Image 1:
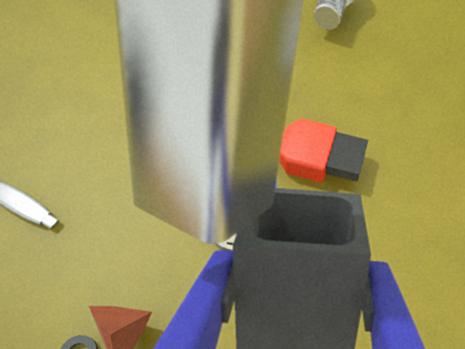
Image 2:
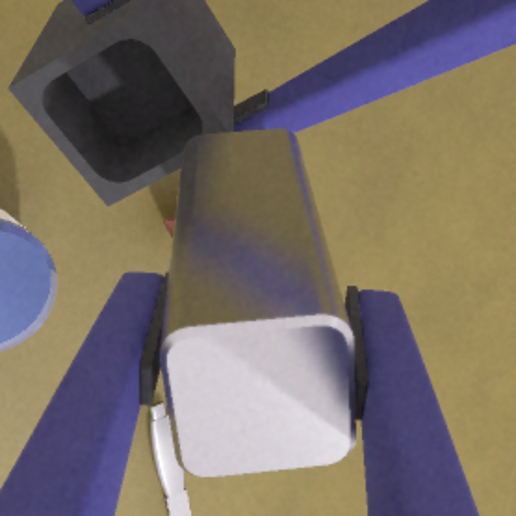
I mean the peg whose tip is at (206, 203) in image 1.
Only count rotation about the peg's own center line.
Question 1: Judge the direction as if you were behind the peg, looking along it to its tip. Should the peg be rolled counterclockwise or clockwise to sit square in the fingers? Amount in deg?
clockwise, 8°

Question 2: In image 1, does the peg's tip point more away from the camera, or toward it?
away

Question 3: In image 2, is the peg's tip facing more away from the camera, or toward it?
away

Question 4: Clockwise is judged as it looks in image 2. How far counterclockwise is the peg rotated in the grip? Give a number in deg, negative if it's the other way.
8
